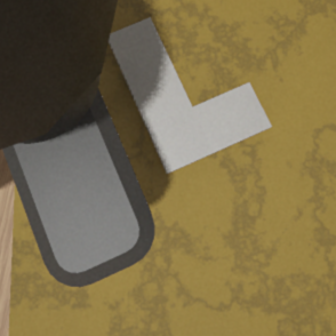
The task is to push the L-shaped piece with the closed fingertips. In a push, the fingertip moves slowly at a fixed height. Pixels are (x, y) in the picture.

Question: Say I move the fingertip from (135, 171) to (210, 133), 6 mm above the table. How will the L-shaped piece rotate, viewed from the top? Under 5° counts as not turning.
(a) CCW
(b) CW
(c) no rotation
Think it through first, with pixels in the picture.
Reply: In the picture, it goes mostly right.
The center of mass is at (179, 101).
The push's line passes below the center of mass.
Pushing right, below the center of mass, turns it counterclockwise.
Answer: a
